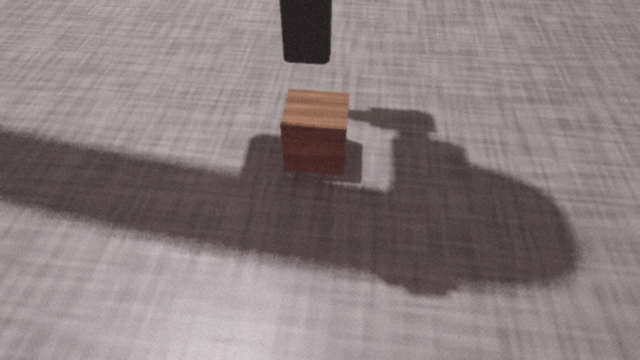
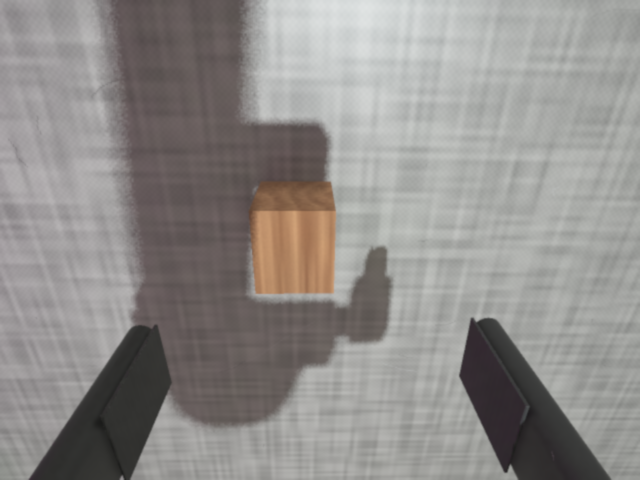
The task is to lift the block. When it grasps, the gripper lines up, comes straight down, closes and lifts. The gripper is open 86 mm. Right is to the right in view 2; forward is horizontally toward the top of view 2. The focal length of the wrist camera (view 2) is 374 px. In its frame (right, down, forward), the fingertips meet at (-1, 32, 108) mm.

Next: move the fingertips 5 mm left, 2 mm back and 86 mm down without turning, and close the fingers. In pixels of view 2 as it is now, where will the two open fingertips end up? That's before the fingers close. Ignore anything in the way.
(216, 233) and (389, 230)

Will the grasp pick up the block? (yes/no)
yes
